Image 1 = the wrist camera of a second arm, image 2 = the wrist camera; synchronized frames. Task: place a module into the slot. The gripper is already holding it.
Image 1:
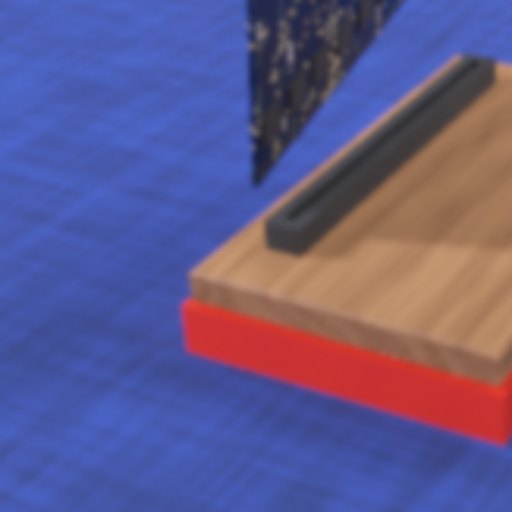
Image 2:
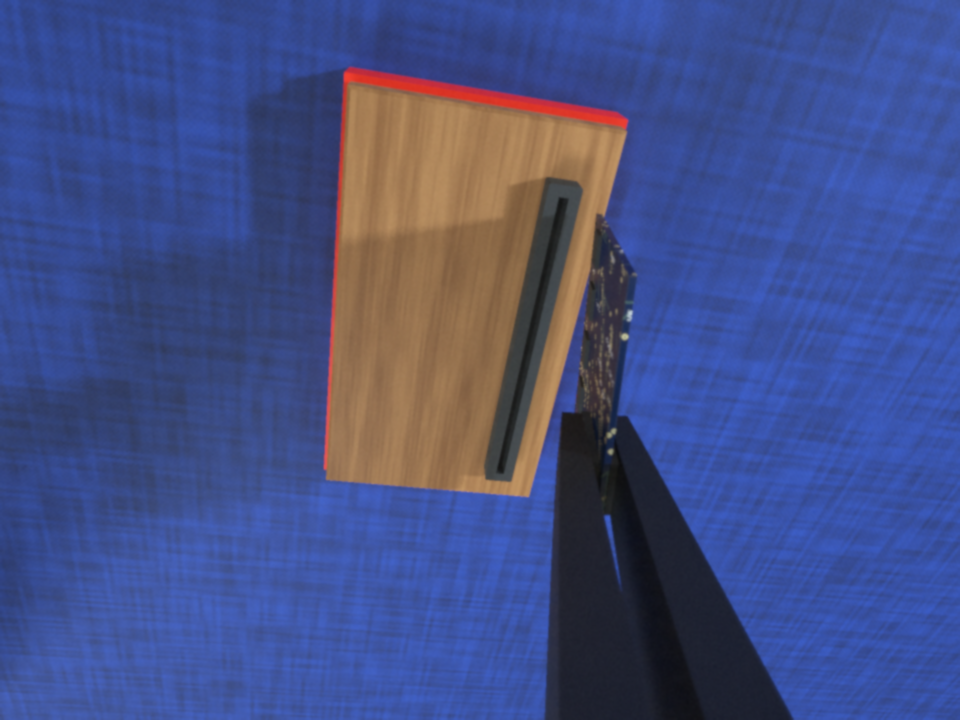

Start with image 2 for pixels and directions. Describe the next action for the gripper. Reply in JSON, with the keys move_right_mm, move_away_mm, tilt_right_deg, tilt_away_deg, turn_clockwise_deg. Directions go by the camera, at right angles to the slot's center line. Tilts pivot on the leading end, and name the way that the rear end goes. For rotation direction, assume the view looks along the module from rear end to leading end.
{"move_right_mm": -13.3, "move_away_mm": -7.0, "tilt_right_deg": 5, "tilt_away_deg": 9, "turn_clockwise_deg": 7}
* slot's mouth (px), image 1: (393, 131)
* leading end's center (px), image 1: (339, 81)
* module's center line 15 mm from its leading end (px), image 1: (340, 29)
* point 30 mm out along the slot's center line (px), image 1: (388, 19)
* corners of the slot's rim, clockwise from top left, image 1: (285, 215), (470, 61), (479, 63), (296, 218)
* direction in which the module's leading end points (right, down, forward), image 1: [-0.08, 0.76, 0.65]
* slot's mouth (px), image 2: (527, 352)
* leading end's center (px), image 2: (580, 376)
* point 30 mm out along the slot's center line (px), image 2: (541, 407)
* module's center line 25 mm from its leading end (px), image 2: (588, 416)
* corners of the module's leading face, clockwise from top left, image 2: (595, 222), (600, 223), (569, 503), (564, 502)
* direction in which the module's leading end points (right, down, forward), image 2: [0.07, -0.40, 0.91]
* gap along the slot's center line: 11 mm
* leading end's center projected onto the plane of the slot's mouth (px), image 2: (574, 358)
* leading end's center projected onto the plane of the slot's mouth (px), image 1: (341, 120)

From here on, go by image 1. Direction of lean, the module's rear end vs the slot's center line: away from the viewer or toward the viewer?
toward

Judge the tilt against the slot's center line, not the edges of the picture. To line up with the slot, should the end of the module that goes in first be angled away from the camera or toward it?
toward
